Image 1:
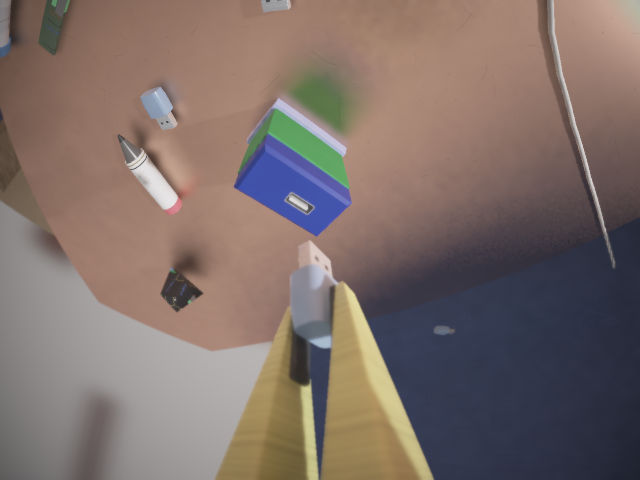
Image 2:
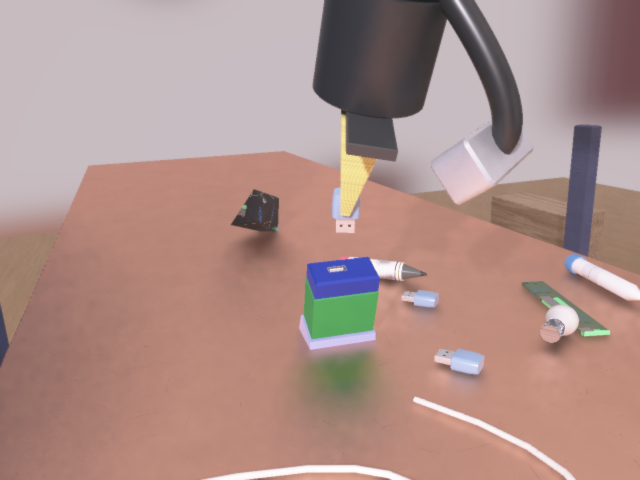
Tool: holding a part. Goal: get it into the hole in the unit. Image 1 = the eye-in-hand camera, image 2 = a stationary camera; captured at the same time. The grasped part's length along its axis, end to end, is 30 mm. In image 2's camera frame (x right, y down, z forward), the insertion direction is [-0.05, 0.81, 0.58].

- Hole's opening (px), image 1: (299,203)
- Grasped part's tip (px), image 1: (314,253)
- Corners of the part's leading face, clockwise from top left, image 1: (297,245), (309,239), (330,260), (319,265)
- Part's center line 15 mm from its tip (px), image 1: (317,290)
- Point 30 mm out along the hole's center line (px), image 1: (299,251)
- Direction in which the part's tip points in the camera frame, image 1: [-0.08, -0.68, 0.73]
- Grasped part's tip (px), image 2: (345,230)
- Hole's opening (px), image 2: (337,268)
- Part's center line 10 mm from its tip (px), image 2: (345,218)
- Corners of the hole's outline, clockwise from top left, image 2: (327,267), (344,265), (346,270), (329,272)
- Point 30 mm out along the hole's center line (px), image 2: (340,233)
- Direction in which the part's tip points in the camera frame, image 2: [-0.01, 0.81, 0.59]
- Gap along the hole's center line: 38.3 mm
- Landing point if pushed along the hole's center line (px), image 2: (340,276)
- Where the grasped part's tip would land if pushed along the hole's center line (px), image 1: (311,190)
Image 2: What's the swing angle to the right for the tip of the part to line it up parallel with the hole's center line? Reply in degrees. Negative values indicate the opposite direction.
-2.7
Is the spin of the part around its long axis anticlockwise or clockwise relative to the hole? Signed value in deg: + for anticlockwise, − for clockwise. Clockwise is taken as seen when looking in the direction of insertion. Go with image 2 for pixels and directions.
-16.2
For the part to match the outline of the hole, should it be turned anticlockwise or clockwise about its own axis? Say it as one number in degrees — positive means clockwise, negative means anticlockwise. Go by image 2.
-16.2
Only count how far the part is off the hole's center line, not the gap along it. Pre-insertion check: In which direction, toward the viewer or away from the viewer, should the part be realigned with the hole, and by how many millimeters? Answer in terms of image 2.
Away from the viewer, 8.1 mm
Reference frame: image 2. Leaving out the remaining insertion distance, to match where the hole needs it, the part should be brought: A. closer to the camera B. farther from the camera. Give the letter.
B
